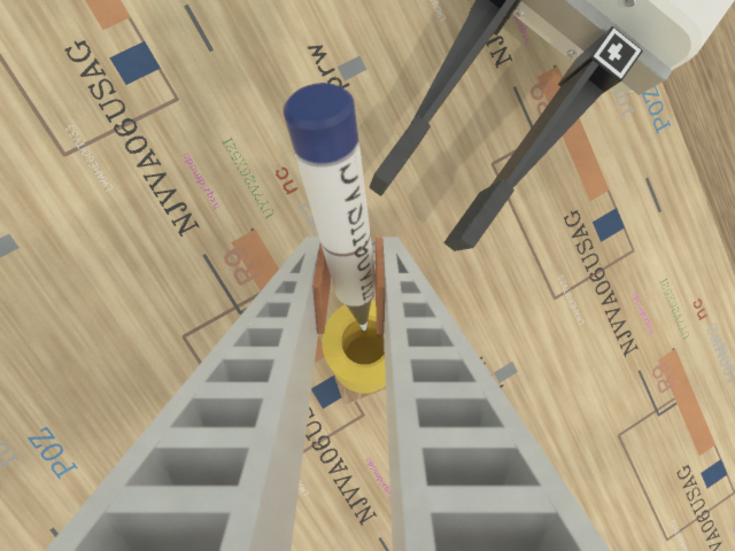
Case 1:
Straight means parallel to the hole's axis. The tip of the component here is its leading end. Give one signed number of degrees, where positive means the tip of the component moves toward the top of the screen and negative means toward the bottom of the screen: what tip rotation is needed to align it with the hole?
13
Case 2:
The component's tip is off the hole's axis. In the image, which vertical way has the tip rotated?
Down
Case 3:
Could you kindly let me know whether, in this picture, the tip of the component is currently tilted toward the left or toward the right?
The tip is tilted toward the right.
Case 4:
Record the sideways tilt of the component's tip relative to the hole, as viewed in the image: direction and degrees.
Right, 5°
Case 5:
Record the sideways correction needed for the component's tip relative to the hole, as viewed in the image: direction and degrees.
Left, 5°
